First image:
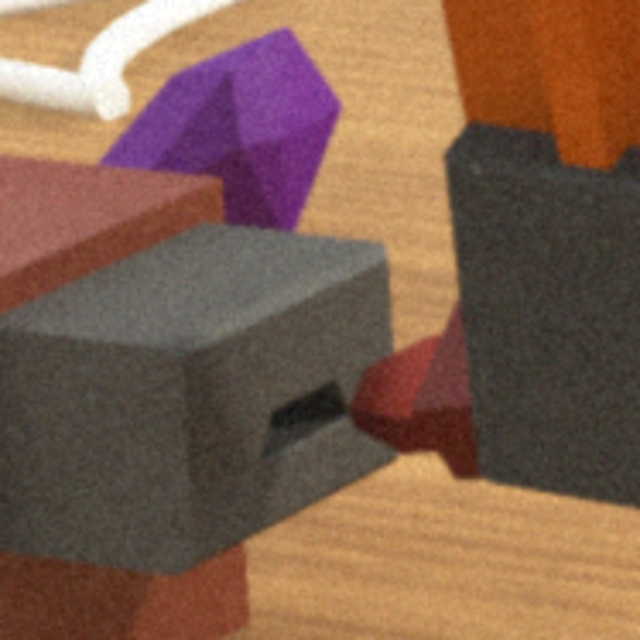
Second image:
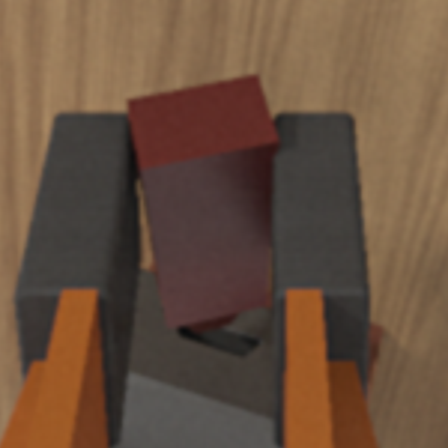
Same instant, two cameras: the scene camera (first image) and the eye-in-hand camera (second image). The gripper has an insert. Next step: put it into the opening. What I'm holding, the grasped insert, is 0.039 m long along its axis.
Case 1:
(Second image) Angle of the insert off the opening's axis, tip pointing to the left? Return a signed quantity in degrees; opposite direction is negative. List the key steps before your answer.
Tip at (212, 324)
30 mm back along its center line: (204, 174)
If it were straight, that would be at (232, 138)
The difference has a component of 23.7 px to the left
At about 9.68 px/mm, that's 23.7 / 9.68 = 2.4 mm
Its tail end leans asin(2.4 / 30) = 5° that way, so its tip points to the right
Answer: -5
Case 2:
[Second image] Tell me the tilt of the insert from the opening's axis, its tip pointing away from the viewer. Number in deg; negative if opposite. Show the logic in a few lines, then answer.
If it were straight, the insert would be seen about 38° from end-on
It's seen about 29° from end-on
Its tail end leans 38 - 29 = 9° toward the viewer, so its tip points away from the viewer
Answer: 9
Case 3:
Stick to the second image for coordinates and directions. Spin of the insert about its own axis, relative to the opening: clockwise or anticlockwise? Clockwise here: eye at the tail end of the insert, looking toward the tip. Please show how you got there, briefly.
Across its tip, its midline runs from (191, 329) to (233, 320)
Matched to the opening, that would run from (192, 318) to (232, 330)
So it's rolled about 32° anticlockwise
Answer: anticlockwise
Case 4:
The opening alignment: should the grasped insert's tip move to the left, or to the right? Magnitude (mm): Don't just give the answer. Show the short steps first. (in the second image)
Tip at (212, 324), opening at (215, 336)
Gap along the axis ≈ 4.8 mm
Pushed straight in, it lands at (209, 351)
Its miss has a component of 4.6 px to the left
Scale that way ≈ 8.41 px/mm
Offset = 4.6 / 8.41 = 0.5 mm
Answer: 0.5 mm right
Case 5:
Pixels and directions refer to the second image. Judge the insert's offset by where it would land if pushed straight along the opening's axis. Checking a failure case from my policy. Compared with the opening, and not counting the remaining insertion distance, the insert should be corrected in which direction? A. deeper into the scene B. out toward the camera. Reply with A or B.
A
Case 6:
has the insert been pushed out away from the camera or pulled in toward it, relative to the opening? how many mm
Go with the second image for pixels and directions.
pulled in toward the camera, 2.2 mm
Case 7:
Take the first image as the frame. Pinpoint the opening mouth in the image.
(305, 418)
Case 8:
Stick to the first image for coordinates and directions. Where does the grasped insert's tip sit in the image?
(361, 394)
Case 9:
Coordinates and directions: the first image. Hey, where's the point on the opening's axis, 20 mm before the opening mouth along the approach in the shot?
(553, 450)
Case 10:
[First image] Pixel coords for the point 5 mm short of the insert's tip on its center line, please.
(423, 388)
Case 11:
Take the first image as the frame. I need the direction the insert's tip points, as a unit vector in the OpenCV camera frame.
[-0.84, 0.06, 0.55]
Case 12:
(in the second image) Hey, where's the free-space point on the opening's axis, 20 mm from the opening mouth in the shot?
(228, 220)
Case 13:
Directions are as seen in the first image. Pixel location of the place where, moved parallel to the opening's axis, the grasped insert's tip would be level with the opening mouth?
(303, 386)
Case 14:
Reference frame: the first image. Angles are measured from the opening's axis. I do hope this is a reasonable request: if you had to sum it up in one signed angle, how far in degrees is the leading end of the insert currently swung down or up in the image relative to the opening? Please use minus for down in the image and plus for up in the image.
-11°
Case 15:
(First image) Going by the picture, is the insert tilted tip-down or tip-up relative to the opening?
tip-down
